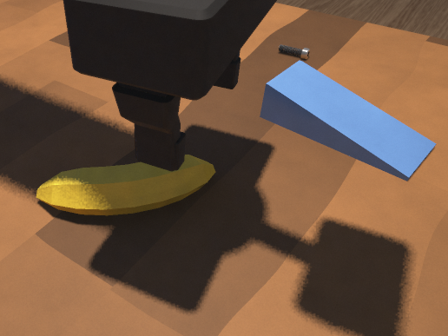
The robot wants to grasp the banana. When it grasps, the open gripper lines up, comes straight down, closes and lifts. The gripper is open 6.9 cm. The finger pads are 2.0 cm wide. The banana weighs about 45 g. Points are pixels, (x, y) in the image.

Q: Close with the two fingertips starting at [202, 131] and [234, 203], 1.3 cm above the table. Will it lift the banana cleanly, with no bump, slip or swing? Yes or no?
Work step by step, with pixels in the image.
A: Way in: clear.
The fingers overlap it by 0.5 cm from their tips.
They meet a corner or a slope.
That's too steep for friction to hold.
Answer: No
